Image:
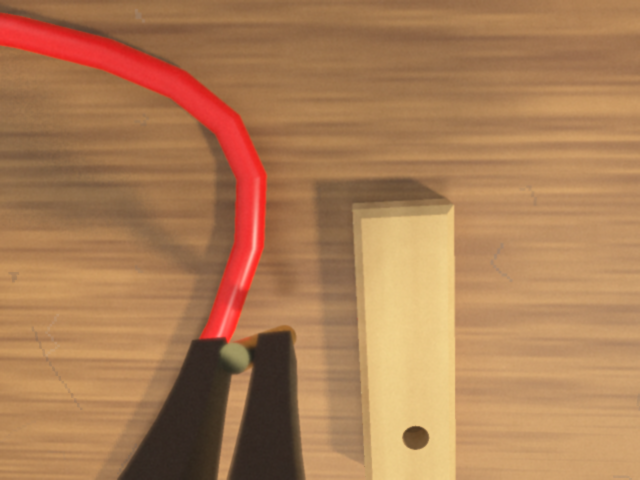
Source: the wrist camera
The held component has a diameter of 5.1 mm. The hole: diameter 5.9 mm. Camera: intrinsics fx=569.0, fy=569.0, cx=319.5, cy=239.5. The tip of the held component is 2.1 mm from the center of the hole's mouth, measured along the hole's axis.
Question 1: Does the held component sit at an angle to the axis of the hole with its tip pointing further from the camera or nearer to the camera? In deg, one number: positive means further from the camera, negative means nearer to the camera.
16
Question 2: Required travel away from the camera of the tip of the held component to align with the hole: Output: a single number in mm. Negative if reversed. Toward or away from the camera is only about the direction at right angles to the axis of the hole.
24.7
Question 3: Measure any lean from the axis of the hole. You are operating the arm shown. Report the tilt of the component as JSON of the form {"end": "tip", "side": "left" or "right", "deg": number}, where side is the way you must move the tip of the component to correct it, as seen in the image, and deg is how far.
{"end": "tip", "side": "left", "deg": 11}
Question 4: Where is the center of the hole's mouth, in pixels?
[415, 437]
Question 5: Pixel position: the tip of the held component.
[284, 337]
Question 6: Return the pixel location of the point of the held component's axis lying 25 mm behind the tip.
[239, 356]
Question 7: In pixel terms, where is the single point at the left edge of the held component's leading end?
[273, 337]
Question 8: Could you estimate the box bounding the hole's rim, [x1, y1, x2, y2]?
[402, 425, 429, 449]
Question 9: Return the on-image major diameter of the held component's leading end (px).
25 px
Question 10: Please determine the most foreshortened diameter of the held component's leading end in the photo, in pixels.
23 px
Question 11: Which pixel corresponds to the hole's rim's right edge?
[429, 437]
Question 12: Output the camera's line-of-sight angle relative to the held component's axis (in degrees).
19°
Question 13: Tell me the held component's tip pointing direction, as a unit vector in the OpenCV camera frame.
[0.24, 0.04, 0.97]
